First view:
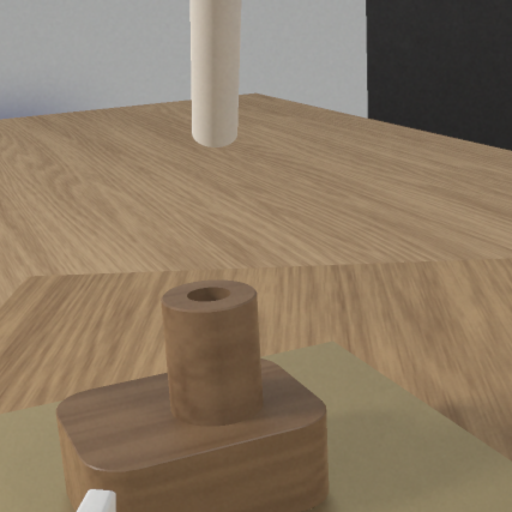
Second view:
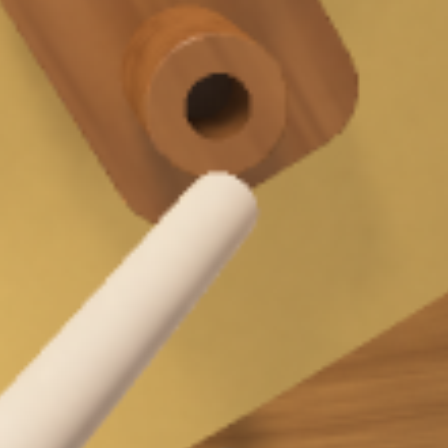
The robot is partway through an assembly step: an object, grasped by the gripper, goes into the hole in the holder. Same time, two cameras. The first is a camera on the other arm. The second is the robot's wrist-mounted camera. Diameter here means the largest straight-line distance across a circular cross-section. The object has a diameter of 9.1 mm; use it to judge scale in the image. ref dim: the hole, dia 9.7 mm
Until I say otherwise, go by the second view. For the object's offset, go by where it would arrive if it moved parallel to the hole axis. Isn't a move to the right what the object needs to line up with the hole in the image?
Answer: Yes
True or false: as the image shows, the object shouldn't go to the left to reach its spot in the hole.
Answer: True
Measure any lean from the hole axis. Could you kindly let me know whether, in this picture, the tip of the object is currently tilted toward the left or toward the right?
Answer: The tip is tilted toward the right.
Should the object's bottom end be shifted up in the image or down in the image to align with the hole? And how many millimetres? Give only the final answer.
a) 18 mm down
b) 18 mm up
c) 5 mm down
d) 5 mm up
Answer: d
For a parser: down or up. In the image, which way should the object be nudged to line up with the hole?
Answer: up
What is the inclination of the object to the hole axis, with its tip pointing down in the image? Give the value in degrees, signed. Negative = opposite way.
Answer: -9.6
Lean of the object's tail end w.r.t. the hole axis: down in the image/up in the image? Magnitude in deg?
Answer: 9.6 degrees down
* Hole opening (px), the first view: (208, 294)
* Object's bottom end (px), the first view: (214, 132)
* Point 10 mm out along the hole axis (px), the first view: (205, 250)
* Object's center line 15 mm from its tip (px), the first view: (215, 69)
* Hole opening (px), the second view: (218, 106)
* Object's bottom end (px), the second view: (222, 208)
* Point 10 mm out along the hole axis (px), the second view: (231, 121)
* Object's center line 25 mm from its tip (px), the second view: (148, 296)
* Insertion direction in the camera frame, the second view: [0.06, -0.26, 0.96]
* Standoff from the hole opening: 36 mm
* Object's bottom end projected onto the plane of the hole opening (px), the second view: (175, 141)
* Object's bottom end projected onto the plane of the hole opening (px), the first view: (226, 303)
